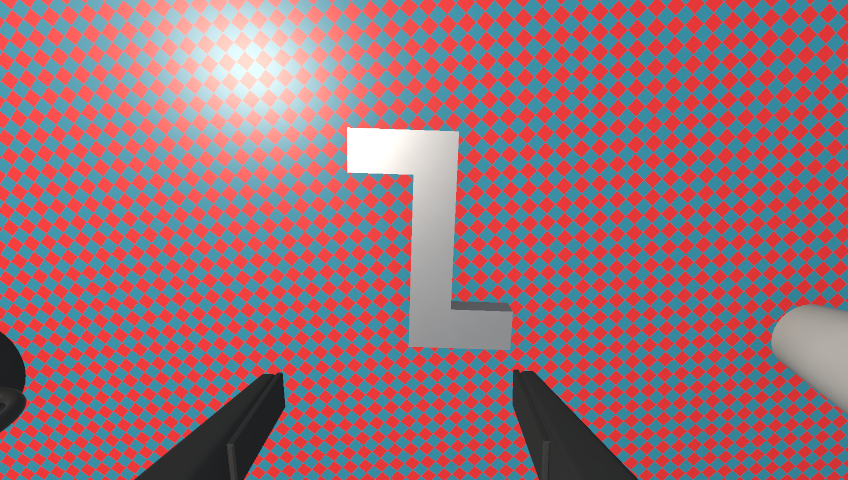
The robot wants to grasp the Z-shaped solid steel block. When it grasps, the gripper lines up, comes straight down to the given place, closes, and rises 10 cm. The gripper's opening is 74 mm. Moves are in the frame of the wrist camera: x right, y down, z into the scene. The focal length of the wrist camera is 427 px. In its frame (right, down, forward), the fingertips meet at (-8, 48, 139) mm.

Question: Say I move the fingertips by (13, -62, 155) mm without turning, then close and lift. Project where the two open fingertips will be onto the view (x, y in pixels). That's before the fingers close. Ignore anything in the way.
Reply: (376, 220) and (484, 218)

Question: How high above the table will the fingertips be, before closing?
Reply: 6 mm

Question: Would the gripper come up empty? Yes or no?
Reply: No

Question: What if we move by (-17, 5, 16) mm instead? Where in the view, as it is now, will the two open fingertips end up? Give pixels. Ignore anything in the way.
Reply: (252, 387) and (456, 385)

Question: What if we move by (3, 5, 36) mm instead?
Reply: (319, 371) and (500, 369)
